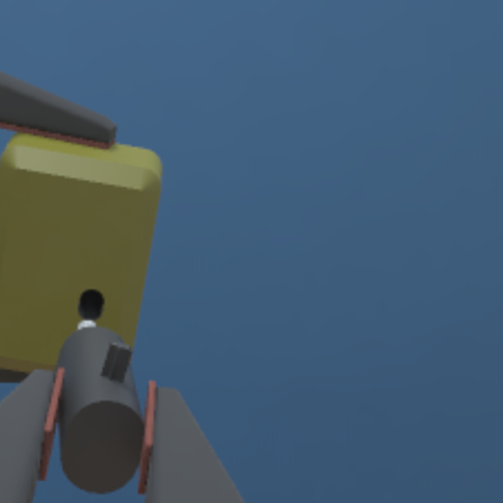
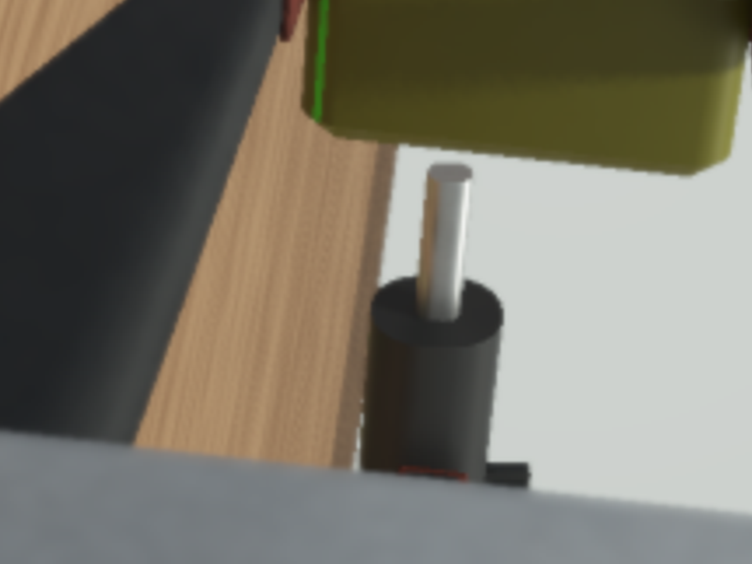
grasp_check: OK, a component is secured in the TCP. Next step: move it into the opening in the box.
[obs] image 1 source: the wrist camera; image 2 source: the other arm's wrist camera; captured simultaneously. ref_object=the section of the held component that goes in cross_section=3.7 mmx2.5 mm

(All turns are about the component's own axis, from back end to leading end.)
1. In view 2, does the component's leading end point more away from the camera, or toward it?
Toward
